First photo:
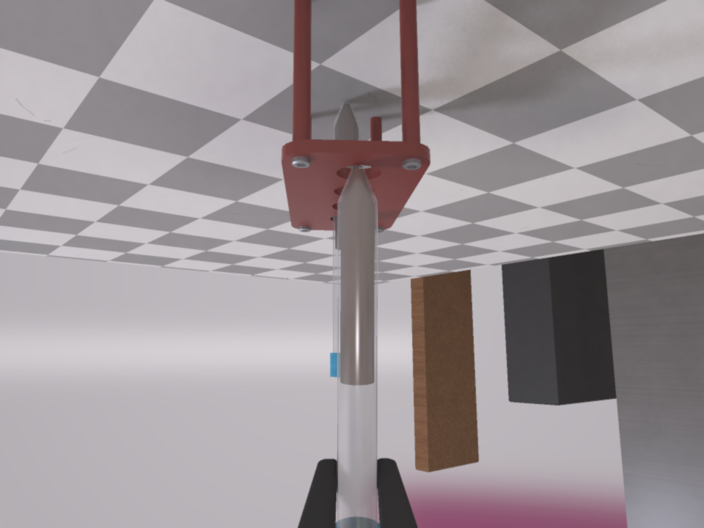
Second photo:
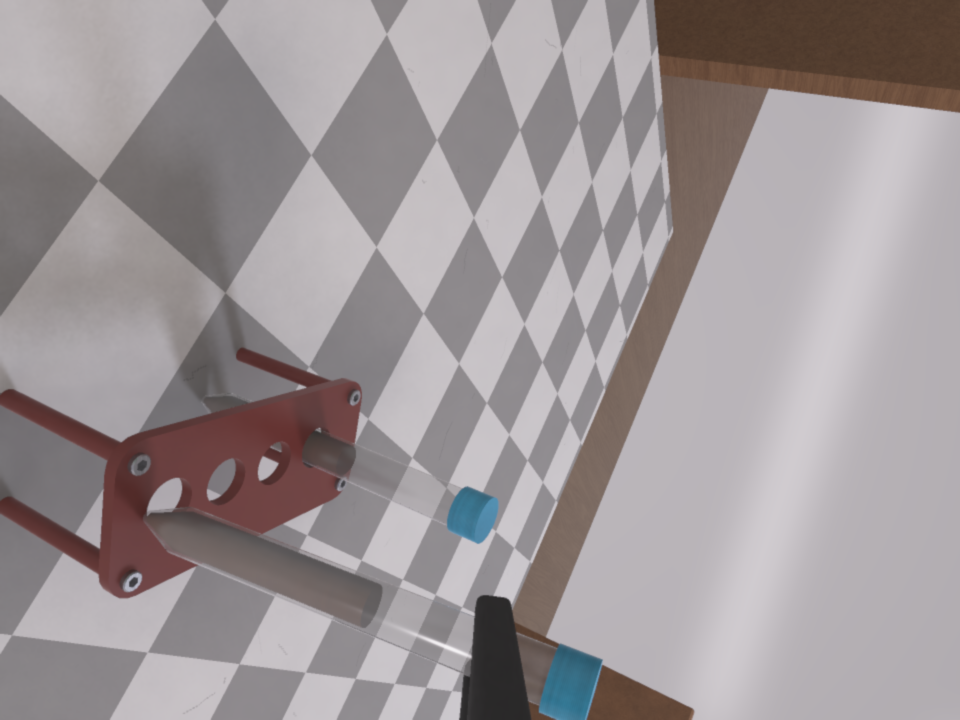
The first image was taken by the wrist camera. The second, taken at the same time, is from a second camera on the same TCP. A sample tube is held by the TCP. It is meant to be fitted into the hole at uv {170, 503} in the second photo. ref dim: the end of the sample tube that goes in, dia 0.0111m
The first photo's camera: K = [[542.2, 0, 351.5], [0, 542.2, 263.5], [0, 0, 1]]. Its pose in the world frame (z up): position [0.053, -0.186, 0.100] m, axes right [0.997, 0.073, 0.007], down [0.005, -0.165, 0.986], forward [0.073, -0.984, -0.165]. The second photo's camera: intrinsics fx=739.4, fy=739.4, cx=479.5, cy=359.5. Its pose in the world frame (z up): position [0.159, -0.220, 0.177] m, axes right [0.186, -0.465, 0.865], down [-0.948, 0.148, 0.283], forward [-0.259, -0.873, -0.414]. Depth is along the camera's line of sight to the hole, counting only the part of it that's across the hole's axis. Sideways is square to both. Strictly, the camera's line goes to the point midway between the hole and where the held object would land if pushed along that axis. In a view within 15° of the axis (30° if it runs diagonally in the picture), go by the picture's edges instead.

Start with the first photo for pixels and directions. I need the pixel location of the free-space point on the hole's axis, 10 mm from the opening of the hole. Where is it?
[359, 206]
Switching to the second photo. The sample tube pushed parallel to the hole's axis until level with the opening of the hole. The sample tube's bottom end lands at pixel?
[146, 515]
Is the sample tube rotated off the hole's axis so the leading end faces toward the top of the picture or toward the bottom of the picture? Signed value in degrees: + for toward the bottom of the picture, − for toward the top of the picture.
+5
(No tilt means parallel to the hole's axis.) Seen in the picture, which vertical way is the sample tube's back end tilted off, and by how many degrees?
Up, 5°
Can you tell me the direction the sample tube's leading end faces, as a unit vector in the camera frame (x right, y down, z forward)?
[-0.92, -0.26, 0.28]
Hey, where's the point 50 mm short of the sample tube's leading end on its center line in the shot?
[332, 590]
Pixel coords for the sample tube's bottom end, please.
[147, 516]
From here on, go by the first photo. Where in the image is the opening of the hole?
[359, 173]
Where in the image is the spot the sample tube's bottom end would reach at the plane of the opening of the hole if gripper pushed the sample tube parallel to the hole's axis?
[357, 165]
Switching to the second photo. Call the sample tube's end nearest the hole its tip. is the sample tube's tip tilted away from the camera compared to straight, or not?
no
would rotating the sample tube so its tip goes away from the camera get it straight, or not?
yes
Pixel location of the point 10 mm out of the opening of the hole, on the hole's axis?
[199, 518]
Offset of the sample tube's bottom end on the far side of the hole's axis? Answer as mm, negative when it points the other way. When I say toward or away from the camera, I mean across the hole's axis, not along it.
-4.5
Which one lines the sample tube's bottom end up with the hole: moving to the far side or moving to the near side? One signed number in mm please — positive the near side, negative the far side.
-4.5
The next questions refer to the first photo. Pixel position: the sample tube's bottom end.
[357, 166]
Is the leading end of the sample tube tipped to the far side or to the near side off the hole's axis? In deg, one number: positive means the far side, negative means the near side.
-8
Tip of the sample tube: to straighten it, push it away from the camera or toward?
Away
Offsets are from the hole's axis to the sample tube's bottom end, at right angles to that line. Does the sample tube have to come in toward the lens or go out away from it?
out
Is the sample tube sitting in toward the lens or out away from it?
in
